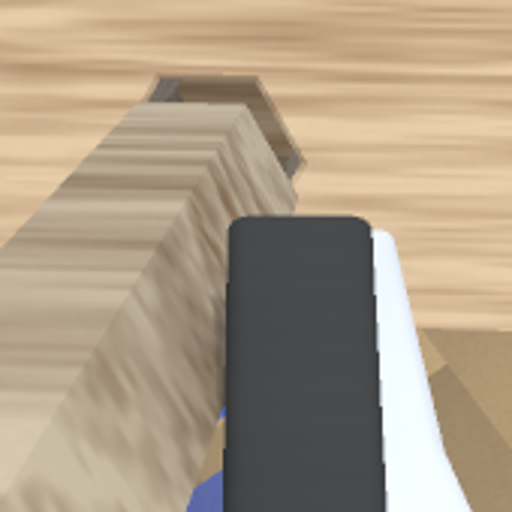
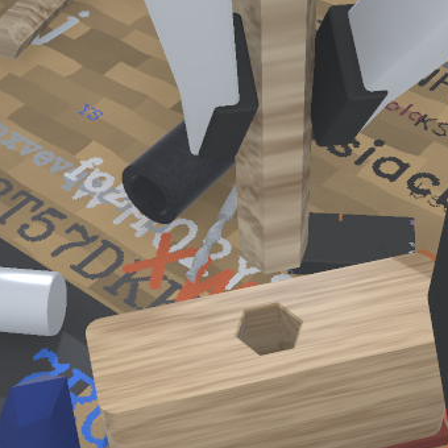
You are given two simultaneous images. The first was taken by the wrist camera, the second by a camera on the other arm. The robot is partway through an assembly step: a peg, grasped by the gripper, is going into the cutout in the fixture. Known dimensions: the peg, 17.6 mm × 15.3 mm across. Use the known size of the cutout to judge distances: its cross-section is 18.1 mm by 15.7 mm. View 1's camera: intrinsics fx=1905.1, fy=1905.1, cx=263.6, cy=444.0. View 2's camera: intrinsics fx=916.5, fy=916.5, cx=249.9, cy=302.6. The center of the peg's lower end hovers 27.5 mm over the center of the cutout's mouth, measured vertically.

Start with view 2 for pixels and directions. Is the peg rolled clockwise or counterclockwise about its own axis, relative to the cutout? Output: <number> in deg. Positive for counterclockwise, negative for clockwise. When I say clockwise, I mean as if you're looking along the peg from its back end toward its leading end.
0
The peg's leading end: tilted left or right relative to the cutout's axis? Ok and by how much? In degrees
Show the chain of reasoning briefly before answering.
Leading end at (273, 249)
50 mm back along its center line: (273, 82)
If it were straight, that would be at (273, 82)
The difference has a component of 0.0 px right
At about 4.8 px/mm, that's 0.0 / 4.8 = 0.0 mm
Its back end leans asin(0.0 / 50) = 0° that way
=> 0°
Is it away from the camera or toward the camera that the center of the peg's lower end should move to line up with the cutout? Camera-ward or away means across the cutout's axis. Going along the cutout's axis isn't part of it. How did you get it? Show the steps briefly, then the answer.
View 2: leading end at (273, 249), cutout at (269, 328)
View 1: leading end at (192, 195), cutout at (207, 161)
Let g be the gap along the axis, d the offset away from view 2's camera, and s the offset to the right in view 2
s ≈ 1.4 mm
In view 2 it looks 19.8 mm out along the axis: 0.63 g + 0.78 d = 19.8
In view 1 it looks 3.0 mm out along the axis: 0.23 g - 0.93 d - 0.28 s = 3.0
Solving: g = 27.5 mm, d = 3.2 mm
=> Toward
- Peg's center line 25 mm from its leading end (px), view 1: (146, 271)
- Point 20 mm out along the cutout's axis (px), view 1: (179, 207)
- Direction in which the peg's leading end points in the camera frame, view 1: [0.09, -0.34, 0.94]
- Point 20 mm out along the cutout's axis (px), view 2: (268, 278)
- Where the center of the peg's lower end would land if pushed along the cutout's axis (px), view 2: (274, 319)
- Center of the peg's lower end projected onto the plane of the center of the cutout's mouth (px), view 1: (229, 134)
